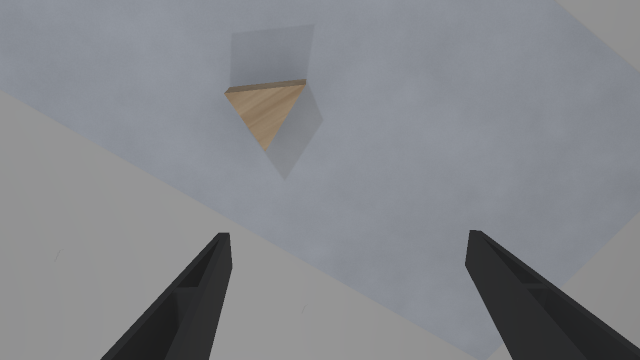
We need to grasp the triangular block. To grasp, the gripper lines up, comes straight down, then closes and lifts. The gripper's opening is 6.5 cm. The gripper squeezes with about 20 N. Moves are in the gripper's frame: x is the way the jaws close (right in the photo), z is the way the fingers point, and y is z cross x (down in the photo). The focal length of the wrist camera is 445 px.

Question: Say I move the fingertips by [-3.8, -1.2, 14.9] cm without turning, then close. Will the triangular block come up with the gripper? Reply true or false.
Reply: true
